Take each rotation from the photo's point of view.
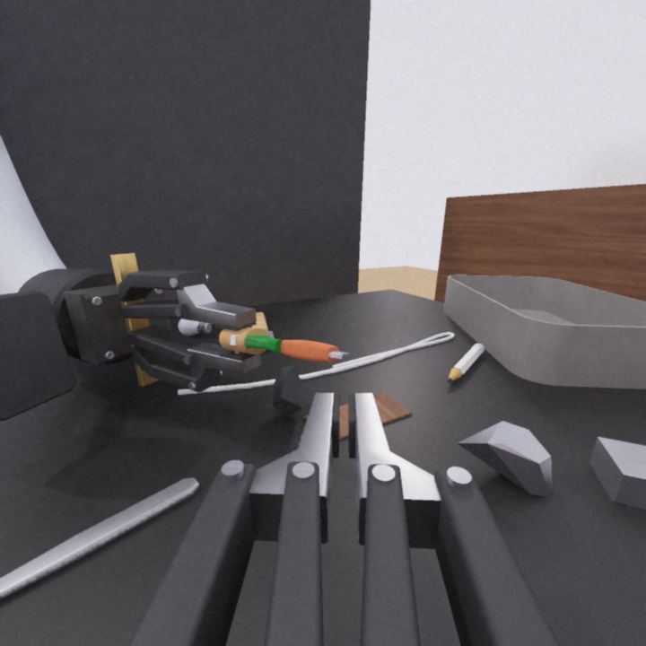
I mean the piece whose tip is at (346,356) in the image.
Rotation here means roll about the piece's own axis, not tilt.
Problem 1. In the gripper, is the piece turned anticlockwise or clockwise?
clockwise

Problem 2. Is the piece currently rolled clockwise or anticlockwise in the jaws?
clockwise
